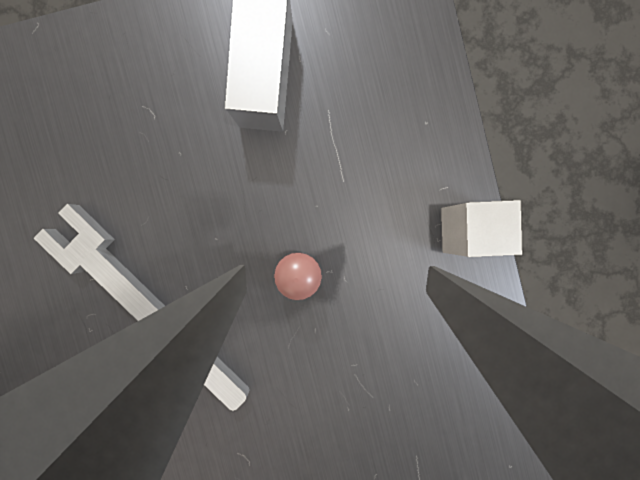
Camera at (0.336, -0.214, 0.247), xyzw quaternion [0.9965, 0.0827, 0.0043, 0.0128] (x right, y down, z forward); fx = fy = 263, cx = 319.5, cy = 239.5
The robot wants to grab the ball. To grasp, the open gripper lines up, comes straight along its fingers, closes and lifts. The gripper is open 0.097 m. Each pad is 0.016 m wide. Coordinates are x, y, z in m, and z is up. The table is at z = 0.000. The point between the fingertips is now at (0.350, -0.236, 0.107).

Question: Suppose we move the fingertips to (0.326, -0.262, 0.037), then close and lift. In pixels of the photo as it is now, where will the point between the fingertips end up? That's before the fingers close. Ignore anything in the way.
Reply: (296, 290)

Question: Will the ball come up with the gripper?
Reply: No.

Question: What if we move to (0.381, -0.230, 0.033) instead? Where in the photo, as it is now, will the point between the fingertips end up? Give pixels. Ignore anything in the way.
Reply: (369, 261)

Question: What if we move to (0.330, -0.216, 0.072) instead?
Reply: (308, 235)

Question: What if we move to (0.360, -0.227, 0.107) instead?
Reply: (358, 264)

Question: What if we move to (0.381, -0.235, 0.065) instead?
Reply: (377, 274)

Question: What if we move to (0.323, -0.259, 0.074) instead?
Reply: (287, 296)

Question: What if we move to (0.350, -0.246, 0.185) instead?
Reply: (352, 375)

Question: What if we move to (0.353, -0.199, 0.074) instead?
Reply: (346, 215)

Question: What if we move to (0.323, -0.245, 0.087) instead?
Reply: (289, 279)
